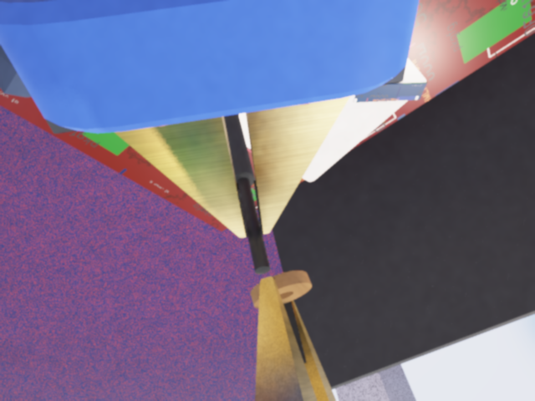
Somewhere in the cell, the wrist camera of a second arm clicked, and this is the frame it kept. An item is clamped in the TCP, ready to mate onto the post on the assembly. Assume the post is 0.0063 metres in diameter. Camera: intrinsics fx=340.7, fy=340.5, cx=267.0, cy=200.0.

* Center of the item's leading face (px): (278, 283)
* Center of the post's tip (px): (262, 270)
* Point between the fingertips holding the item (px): (276, 286)
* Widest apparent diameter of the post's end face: 16 px
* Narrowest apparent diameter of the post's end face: 7 px
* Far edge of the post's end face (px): (263, 273)
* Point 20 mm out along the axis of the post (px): (273, 320)
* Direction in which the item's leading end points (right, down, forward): [-0.31, -0.81, 0.50]
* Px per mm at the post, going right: 2.6
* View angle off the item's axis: 74°
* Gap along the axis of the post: 7.9 mm
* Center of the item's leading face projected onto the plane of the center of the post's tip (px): (274, 265)

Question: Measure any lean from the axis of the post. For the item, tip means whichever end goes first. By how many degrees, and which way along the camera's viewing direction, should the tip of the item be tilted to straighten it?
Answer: 8° away from the camera

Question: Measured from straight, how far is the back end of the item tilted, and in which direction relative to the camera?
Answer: 8°, away from the camera

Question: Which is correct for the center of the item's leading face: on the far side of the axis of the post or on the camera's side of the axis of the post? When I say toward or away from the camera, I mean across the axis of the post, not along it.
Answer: Camera's side
